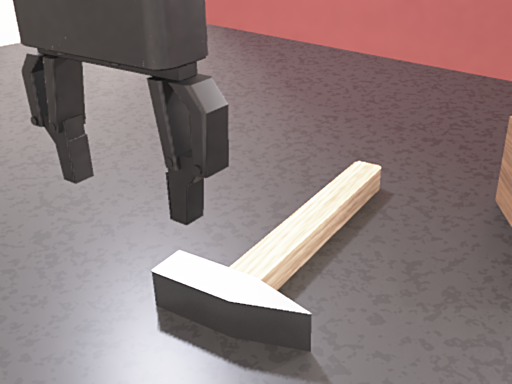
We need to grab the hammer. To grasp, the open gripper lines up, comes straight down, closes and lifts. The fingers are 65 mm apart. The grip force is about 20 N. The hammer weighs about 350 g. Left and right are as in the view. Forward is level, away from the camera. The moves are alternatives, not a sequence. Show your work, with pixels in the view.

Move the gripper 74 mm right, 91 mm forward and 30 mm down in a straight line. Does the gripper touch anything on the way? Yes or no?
Path of the gripper's tip: [129, 196] to [277, 171]
Height above the table: 77 mm to 47 mm
Nothing is in the way.
Answer: No

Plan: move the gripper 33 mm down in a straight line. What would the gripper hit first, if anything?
Path of the gripper's tip: [129, 196] to [137, 254]
Height above the table: 77 mm to 44 mm
Nothing is in the way.
Answer: Nothing

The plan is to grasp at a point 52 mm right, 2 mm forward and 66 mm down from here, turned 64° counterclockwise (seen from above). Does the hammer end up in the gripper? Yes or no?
Open fingertips: [185, 323] and [295, 286]
Their height above the table: 11 mm
Way in: clear.
The fingers overlap it by 13 mm from their tips.
Width at the pads: 30 mm
Once gripped, the pads press on it about 15° from head-on.
Weight: about 350 g
Center of mass: [233, 287], 15 mm horizontally from the middle of where it's gripped
The pads can hold that.
Answer: Yes
